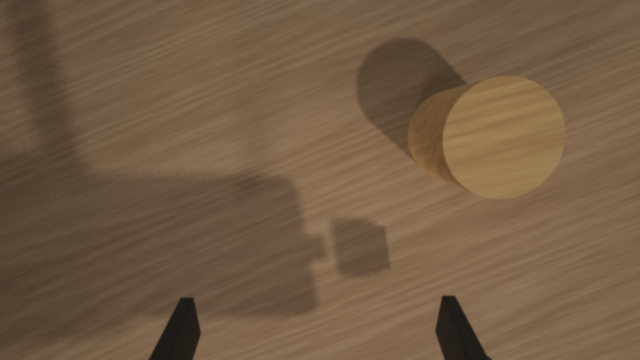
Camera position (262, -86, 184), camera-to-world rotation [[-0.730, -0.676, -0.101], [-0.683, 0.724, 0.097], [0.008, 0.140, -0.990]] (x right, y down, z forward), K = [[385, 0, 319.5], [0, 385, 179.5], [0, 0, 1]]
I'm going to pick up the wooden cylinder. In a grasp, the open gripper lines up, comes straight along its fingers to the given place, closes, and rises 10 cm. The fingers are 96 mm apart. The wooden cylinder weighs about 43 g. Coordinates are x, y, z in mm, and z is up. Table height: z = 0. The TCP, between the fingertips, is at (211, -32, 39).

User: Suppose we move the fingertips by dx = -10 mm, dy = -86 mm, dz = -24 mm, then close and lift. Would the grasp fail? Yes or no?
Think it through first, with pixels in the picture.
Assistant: Open fingertips: (359, 169) and (575, 168)
Their height above the table: 15 mm
Way in: clear.
The fingers overlap it by 36 mm from their tips.
Width at the pads: 40 mm
Once gripped, the pads press on it about 20° from head-on.
Weight: about 43 g
Center of mass: (473, 136)
The pads can hold that.
Answer: No
